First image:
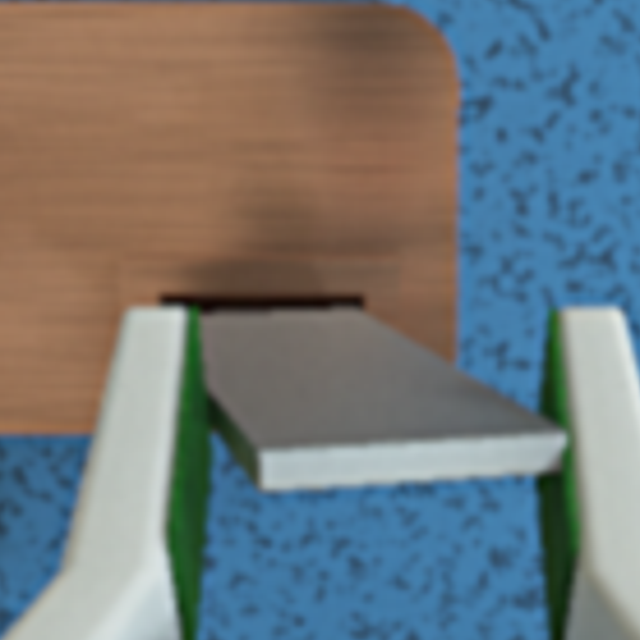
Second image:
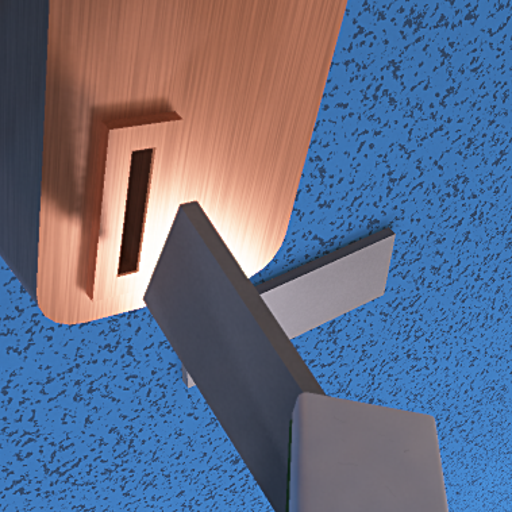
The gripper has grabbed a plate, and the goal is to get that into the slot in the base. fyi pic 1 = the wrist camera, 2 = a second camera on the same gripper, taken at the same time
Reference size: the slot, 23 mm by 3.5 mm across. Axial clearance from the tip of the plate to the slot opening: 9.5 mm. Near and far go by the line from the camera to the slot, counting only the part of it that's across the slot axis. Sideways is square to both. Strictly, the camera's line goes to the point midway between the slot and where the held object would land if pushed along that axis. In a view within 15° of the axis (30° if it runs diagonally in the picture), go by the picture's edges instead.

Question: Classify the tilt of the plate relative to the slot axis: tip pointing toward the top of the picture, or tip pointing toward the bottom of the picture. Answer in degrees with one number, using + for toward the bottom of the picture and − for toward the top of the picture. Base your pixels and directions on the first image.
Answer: 1
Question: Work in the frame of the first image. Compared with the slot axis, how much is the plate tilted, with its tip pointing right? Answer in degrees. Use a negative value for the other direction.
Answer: -14
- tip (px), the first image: (254, 326)
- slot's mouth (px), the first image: (261, 311)
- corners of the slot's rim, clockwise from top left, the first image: (158, 296), (363, 296), (363, 326), (159, 326)
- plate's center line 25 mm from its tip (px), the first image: (302, 366)
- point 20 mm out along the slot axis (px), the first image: (248, 344)
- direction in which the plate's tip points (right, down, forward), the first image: [-0.25, -0.11, 0.96]
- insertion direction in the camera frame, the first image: [0.00, -0.14, 0.99]
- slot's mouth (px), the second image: (135, 215)
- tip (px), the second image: (167, 251)
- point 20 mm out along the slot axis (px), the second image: (204, 294)
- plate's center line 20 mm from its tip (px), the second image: (234, 356)
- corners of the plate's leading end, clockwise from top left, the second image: (178, 203), (196, 199), (157, 293), (141, 298)
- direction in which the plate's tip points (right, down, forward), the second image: [-0.53, -0.81, 0.24]
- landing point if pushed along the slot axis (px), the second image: (135, 215)
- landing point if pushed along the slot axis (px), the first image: (260, 311)
